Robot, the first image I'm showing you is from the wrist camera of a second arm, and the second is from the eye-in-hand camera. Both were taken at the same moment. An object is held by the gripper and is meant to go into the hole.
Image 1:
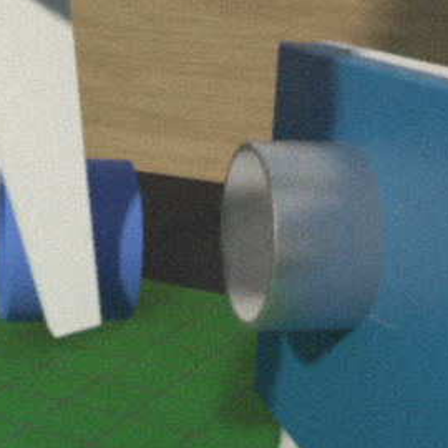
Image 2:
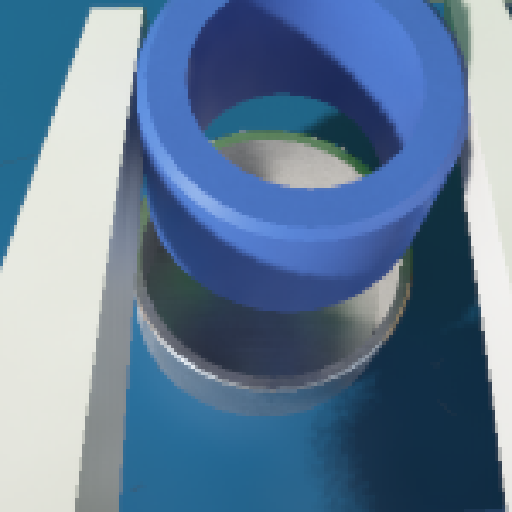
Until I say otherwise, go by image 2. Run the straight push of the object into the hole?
Yes. It's lined up and straight, so guide it straight in.
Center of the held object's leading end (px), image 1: (126, 239)
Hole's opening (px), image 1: (245, 234)
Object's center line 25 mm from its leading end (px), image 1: (9, 239)
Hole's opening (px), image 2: (272, 254)
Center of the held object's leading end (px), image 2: (286, 179)
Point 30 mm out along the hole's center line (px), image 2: (288, 176)
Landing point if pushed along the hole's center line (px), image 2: (271, 247)
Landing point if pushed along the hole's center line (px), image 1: (244, 239)

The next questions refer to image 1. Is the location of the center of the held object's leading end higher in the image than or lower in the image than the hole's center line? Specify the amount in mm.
Lower, 1 mm
